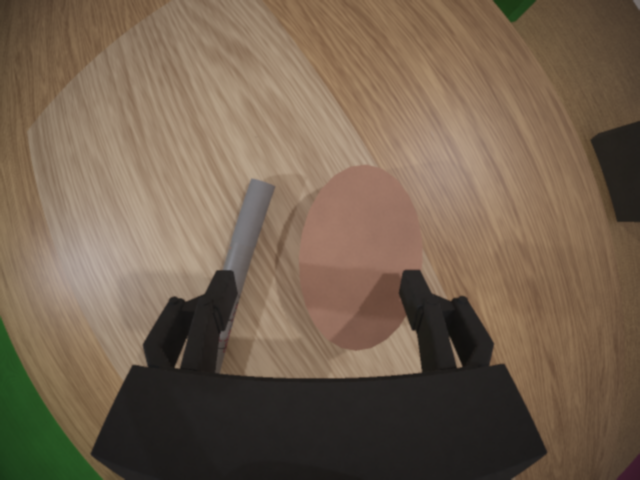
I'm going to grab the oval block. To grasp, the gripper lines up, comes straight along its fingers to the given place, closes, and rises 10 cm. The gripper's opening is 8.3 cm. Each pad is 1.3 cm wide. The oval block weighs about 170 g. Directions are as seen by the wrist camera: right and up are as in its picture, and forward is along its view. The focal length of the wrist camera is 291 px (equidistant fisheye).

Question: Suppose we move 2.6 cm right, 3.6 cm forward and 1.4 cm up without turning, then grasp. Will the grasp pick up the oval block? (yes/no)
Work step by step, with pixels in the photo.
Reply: Open fingertips: (293, 252) and (423, 251)
Their height above the table: 0.9 cm
Way in: clear.
The fingers overlap it by 3.1 cm from their tips.
Width at the pads: 6.7 cm
Once gripped, the pads press on it head-on.
Weight: about 170 g
Center of mass: (358, 257)
The pads can hold that.
Answer: yes

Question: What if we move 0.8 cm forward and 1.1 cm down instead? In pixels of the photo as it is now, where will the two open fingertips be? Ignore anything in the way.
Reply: (240, 301) and (395, 301)

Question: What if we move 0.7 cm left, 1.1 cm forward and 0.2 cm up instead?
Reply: (229, 276) and (382, 276)

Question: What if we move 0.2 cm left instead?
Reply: (231, 282) and (395, 282)

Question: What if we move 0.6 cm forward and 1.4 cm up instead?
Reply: (238, 254) and (397, 253)

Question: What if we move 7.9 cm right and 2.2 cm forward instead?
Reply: (383, 278) and (502, 273)

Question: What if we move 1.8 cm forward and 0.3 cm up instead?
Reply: (245, 273) and (391, 272)
